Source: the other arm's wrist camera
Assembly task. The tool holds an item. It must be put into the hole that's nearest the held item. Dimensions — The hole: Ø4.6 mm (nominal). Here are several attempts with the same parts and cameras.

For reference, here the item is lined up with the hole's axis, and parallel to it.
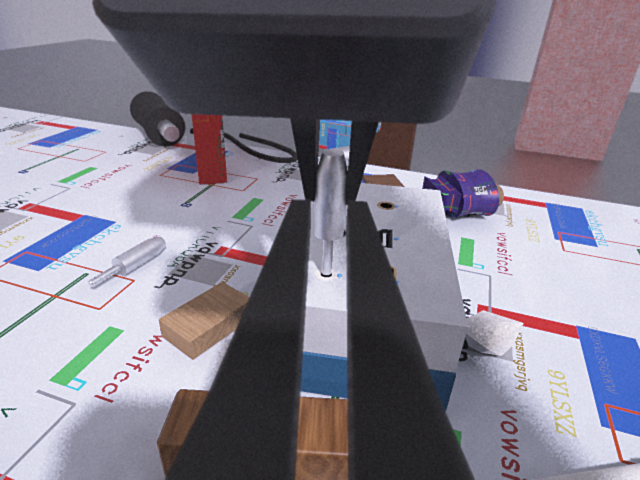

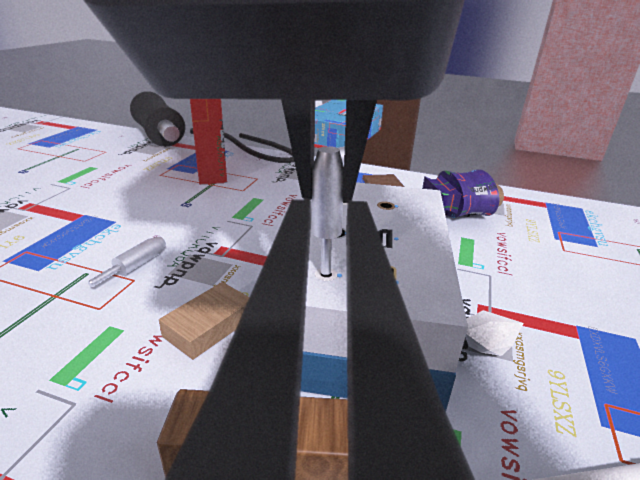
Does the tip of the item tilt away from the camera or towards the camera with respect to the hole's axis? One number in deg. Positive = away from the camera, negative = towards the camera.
-2

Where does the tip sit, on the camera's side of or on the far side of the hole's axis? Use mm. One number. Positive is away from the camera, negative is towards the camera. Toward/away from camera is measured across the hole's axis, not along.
-1

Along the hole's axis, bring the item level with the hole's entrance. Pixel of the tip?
(325, 275)

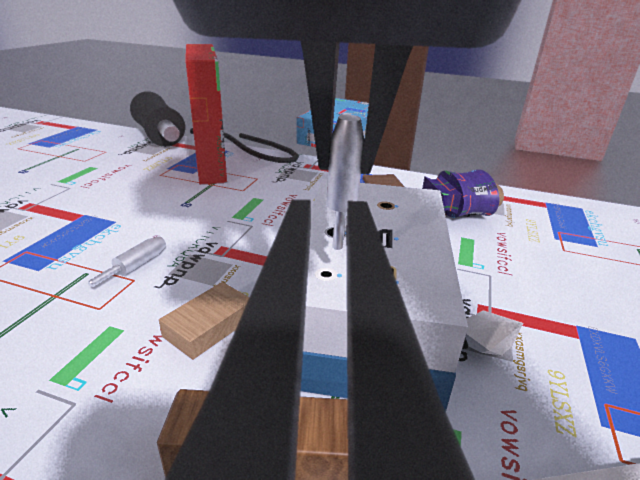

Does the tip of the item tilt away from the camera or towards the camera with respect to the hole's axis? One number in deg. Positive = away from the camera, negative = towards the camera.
0

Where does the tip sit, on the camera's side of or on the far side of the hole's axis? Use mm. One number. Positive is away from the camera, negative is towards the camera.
0

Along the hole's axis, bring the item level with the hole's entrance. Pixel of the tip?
(335, 275)

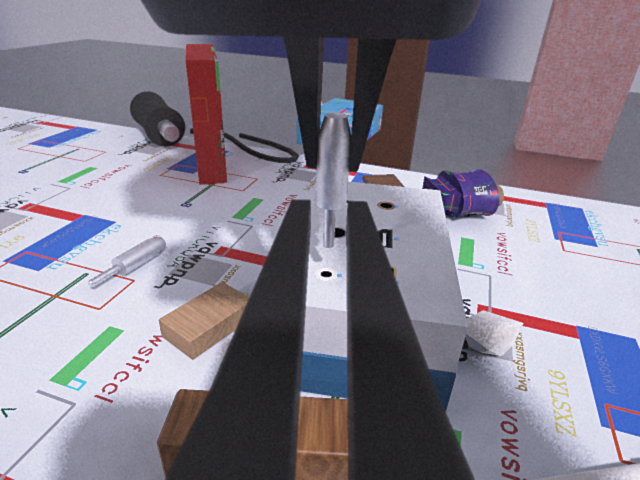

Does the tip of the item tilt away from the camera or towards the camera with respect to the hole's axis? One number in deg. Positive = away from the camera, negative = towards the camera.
0

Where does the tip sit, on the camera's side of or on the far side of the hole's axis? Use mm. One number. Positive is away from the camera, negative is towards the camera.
0

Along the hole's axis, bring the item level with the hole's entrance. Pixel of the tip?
(326, 274)

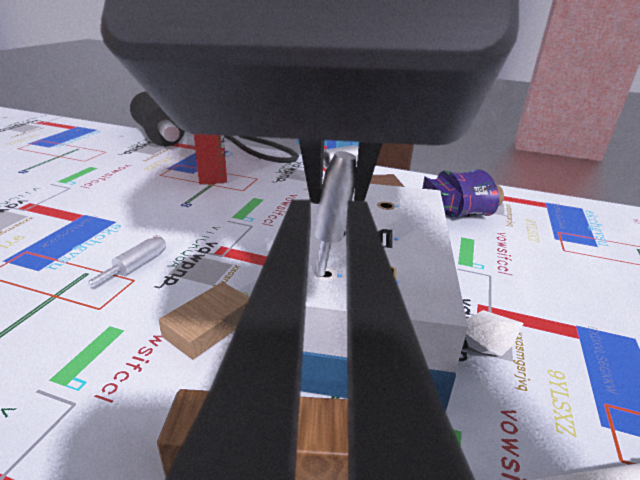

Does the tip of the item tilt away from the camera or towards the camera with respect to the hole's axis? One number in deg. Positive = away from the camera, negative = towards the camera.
0

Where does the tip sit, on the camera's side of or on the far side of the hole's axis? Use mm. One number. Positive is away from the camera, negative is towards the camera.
-1

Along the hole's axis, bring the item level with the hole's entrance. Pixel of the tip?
(319, 275)

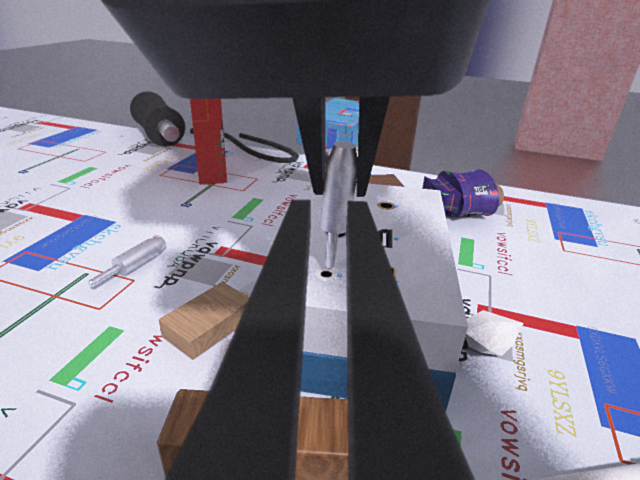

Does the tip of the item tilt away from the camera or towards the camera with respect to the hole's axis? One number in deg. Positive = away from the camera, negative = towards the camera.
1

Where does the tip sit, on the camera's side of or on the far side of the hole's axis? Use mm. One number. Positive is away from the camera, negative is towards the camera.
1

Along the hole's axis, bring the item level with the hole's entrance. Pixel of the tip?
(328, 273)
